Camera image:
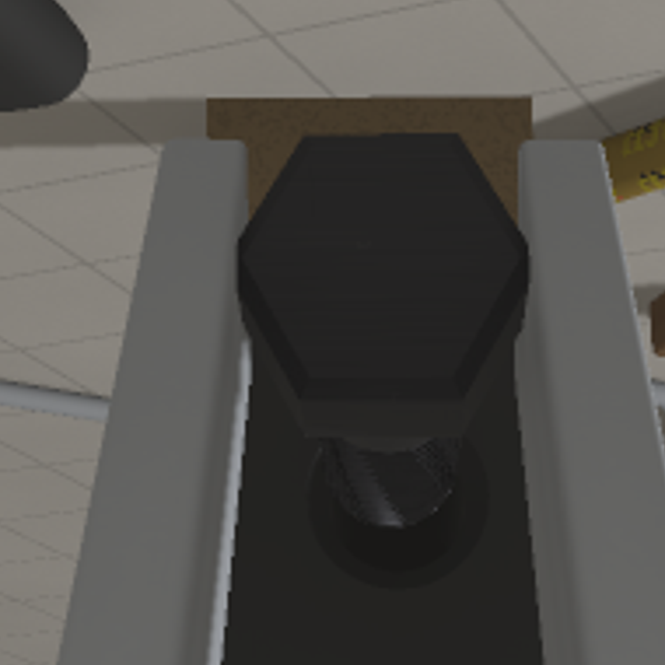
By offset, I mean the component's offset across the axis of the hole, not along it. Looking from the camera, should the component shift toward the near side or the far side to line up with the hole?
Near side
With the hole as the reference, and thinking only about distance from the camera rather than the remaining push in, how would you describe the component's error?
Further from the camera than the target
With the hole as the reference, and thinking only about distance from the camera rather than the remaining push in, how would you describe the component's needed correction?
Closer to the camera
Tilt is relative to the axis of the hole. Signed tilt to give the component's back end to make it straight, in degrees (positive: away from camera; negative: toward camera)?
+2°
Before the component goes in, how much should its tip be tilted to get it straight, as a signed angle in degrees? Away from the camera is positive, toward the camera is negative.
-2°
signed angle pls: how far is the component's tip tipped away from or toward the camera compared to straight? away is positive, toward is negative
+2°
